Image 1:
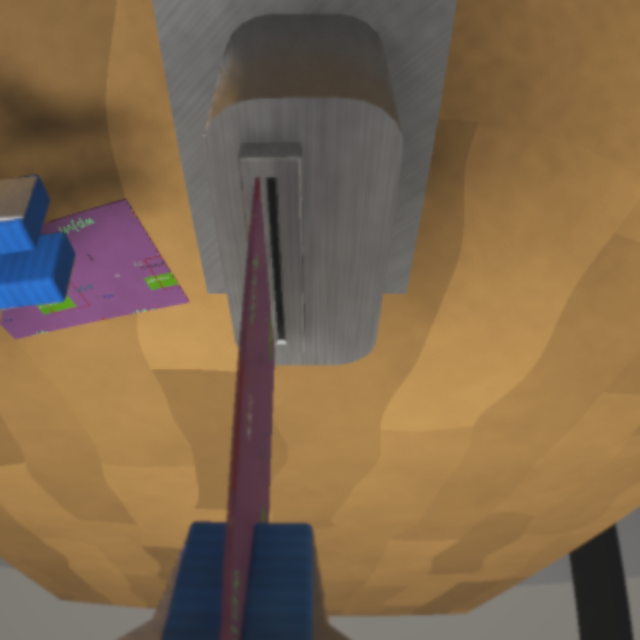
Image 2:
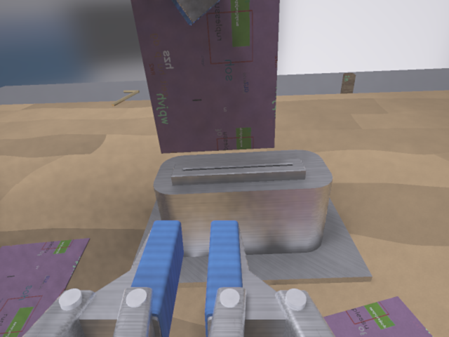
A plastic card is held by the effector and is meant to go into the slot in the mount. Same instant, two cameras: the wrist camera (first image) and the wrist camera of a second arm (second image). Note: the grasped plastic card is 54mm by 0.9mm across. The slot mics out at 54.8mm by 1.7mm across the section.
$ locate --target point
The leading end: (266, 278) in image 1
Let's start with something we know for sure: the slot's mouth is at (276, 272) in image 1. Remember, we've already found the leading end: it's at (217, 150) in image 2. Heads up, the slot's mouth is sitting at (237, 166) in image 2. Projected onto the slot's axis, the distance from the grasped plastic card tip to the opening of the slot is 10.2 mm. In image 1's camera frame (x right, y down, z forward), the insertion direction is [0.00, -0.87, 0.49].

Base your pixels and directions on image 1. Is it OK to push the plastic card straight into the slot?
No. Move the plastic card 2 mm to the right and 9 mm away from the viewer. Then guide it straight in.

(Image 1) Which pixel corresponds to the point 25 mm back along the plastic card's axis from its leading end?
(260, 381)

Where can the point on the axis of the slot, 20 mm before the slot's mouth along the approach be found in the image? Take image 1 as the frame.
(273, 343)

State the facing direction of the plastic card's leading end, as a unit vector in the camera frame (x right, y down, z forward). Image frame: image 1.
[0.00, -0.87, 0.49]

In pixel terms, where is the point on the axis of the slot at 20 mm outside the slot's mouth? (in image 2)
(235, 129)

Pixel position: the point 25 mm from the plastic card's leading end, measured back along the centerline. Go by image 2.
(213, 98)

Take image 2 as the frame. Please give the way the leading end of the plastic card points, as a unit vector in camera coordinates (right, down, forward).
[0.06, 0.86, 0.51]

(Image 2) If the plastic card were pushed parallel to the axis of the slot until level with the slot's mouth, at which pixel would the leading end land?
(218, 169)

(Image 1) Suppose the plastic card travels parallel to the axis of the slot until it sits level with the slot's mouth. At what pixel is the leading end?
(268, 244)

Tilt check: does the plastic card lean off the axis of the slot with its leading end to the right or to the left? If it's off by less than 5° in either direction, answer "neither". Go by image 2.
neither
